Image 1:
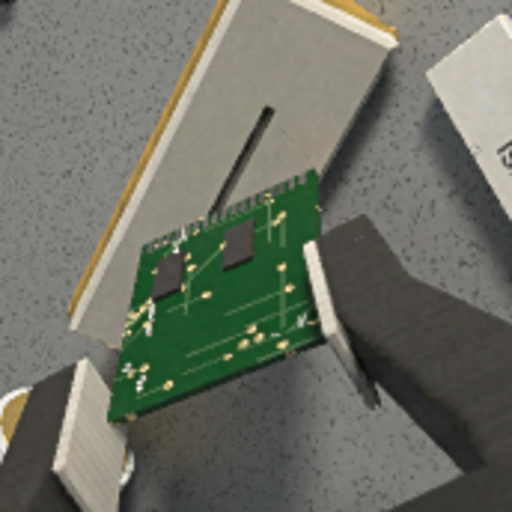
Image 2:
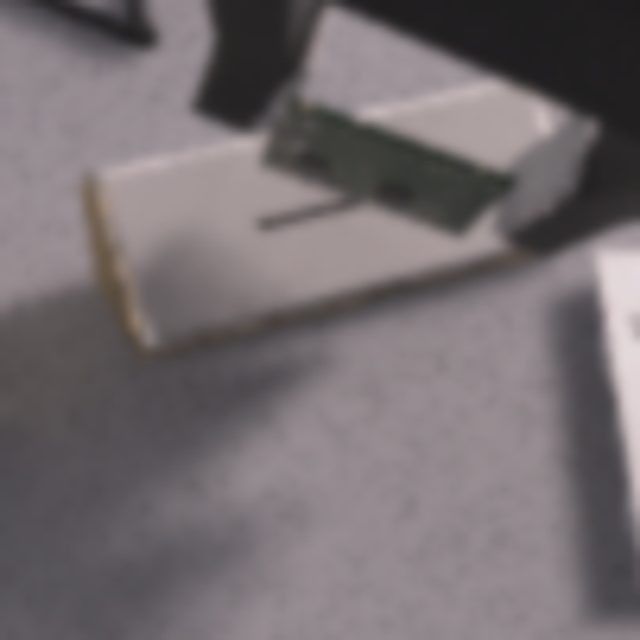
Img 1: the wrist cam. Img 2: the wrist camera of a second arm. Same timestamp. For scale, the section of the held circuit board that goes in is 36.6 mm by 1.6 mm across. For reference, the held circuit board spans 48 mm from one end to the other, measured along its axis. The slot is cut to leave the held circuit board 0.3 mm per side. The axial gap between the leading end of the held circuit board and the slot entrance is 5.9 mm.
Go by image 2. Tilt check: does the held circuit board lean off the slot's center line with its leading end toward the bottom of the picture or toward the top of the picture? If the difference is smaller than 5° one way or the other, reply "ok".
ok

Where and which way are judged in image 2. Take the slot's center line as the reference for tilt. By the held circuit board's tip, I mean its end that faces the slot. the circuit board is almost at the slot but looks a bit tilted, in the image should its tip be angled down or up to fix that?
its tip should be angled down.

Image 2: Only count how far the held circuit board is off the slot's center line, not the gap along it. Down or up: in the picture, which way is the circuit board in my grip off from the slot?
down

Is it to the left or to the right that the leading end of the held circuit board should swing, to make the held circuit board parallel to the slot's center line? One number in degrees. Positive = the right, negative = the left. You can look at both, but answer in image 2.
-7

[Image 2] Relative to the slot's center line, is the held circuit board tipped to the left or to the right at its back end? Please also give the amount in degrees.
Left, 7°

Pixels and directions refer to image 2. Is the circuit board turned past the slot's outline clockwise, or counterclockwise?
clockwise

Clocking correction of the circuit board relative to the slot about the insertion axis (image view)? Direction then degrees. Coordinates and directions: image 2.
CCW 35 deg

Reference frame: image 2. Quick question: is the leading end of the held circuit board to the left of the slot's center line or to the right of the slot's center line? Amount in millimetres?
Left, 1 mm

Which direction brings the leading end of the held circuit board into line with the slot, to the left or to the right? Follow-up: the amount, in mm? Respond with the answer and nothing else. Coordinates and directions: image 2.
Right, 1 mm
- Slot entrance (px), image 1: [226, 190]
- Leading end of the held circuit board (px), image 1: [228, 210]
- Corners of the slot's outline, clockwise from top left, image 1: [265, 104], [276, 109], [190, 270], [180, 266]
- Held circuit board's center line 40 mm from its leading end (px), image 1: [216, 349]
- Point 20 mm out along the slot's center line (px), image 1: [226, 236]
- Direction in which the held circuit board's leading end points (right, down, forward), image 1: [0.07, -0.47, 0.88]
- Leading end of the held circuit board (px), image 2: [361, 199]
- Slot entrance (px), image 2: [358, 201]
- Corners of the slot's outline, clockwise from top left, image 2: [255, 219], [453, 171], [457, 183], [259, 232]
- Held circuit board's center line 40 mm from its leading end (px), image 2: [393, 149]
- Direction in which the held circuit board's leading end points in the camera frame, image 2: [-0.22, 0.06, 0.97]
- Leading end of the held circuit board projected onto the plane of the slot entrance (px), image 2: [353, 207]
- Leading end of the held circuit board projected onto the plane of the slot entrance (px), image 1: [228, 197]

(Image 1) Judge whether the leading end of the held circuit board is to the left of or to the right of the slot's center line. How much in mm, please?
0 mm
